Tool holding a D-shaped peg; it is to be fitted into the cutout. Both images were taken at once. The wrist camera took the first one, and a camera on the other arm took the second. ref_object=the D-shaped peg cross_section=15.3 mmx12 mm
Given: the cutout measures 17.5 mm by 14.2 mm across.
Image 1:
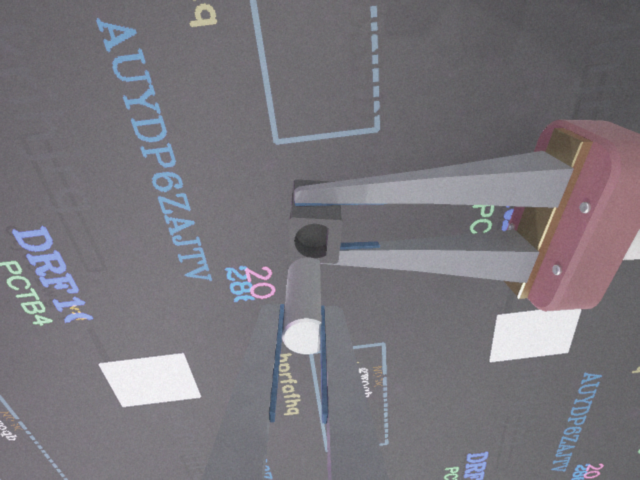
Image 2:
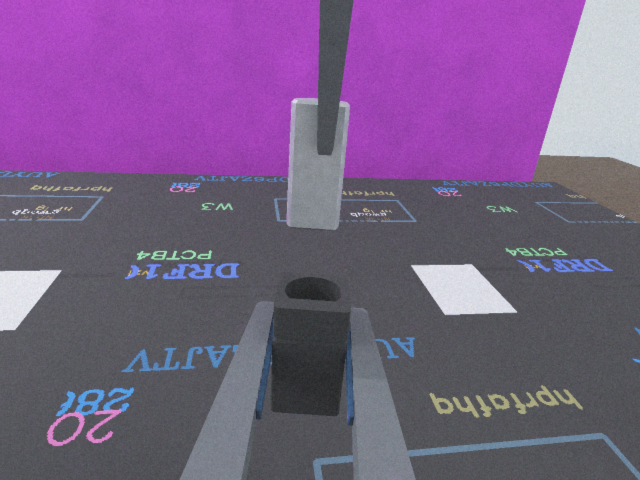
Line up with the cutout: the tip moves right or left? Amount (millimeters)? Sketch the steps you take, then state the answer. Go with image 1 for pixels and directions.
Tip at (307, 272), cutout at (314, 241)
Gap along the axis ≈ 20.3 mm
Pushed straight in, it lands at (308, 244)
Its miss has a component of 6.4 px left
Scale that way ≈ 2.35 px/mm
Offset = 6.4 / 2.35 = 2.7 mm
Answer: right, 2.7 mm
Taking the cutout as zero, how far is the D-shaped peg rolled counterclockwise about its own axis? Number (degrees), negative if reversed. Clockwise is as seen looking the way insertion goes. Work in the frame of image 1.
1
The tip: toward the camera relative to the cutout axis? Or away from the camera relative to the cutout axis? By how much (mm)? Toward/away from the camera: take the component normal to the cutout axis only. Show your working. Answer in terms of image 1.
Image 1: tip at (307, 272), cutout at (314, 241)
Image 2: tip at (312, 225), cutout at (313, 290)
Let g be the gap along the axis, d the offset away from image 1's camera, and s the offset to the right in image 1
s ≈ -2.7 mm
In image 1 it looks 12.1 mm out along the axis: 0.53 g + 0.85 d + 0.01 s = 12.1
In image 2 it looks 18.9 mm out along the axis: 0.87 g - 0.03 d - 0.49 s = 18.9
Solving: g = 20.3 mm, d = 1.6 mm
Answer: away, 1.6 mm
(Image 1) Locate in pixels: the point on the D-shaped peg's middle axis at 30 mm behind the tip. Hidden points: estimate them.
(306, 327)
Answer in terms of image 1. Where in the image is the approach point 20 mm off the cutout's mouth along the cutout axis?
(314, 269)
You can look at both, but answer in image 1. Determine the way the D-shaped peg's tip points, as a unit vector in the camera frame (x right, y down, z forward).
[-0.01, -0.53, 0.85]
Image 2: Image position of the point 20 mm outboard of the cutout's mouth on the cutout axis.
(318, 229)
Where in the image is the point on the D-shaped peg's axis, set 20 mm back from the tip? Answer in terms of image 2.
(317, 157)
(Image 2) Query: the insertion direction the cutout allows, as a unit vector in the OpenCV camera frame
[-0.07, 0.92, 0.39]
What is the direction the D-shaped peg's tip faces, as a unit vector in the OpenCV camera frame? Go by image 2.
[-0.07, 0.92, 0.39]
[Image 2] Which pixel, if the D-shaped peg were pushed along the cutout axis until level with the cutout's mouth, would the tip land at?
(308, 286)
